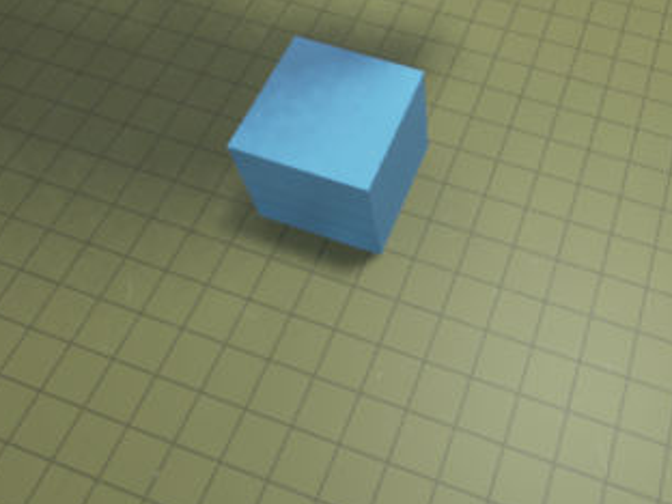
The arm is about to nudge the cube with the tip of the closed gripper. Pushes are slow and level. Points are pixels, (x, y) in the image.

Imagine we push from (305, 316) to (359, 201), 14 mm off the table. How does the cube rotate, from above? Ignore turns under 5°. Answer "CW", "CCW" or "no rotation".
CCW

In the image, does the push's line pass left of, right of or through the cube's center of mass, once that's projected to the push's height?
Right of it

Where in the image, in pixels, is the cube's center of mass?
(338, 146)

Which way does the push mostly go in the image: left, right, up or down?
up
